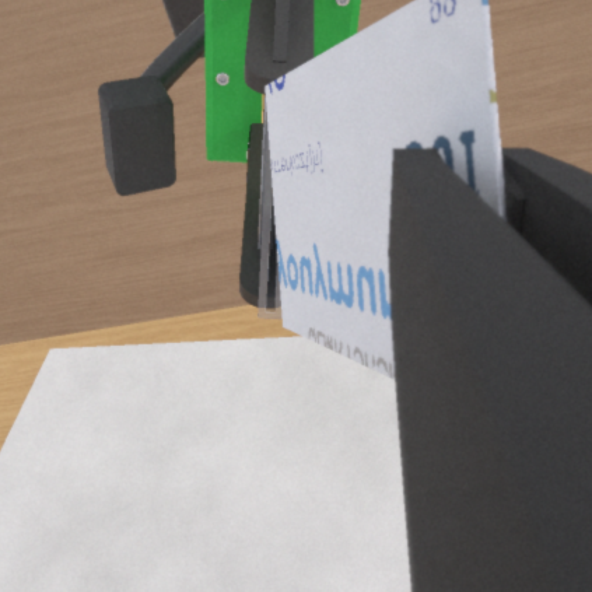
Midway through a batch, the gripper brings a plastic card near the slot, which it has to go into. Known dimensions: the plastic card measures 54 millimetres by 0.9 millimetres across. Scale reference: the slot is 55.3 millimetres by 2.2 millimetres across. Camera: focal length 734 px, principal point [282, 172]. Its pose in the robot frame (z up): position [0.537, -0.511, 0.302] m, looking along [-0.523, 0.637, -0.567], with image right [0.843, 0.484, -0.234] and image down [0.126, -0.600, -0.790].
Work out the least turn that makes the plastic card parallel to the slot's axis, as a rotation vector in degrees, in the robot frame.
[19, 5, -23]
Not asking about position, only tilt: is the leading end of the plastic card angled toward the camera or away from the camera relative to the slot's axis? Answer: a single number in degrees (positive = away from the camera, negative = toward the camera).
+26
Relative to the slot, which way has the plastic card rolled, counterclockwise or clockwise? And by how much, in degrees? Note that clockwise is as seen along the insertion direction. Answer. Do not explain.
counterclockwise, 4 degrees
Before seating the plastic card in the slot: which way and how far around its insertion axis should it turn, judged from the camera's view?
clockwise 4°
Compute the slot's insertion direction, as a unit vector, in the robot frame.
[-0.53, 0.82, -0.24]
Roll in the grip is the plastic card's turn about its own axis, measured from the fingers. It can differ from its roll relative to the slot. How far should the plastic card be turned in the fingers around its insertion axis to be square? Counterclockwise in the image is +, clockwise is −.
-4°
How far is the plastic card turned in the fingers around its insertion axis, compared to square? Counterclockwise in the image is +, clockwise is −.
4°
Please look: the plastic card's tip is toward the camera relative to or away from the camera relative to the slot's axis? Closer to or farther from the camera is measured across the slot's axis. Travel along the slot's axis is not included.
toward
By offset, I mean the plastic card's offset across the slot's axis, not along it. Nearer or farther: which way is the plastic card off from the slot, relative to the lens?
Nearer
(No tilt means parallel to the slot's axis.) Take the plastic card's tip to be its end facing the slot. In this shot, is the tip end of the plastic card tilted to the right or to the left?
It's tilted to the left.
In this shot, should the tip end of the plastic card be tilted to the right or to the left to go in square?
It should be tilted to the right.
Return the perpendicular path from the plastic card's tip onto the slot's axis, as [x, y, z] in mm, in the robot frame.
[-0.7, -2.4, -6.8]
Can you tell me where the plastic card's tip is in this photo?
[275, 205]
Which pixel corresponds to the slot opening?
[275, 214]
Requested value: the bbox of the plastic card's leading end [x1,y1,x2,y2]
[265, 92, 286, 320]
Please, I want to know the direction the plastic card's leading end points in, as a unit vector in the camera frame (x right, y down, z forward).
[-0.31, 0.05, 0.95]
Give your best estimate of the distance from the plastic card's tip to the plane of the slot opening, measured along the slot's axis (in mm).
11 mm
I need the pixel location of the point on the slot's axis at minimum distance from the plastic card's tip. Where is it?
[275, 234]
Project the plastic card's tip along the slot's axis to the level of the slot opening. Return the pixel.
[276, 186]
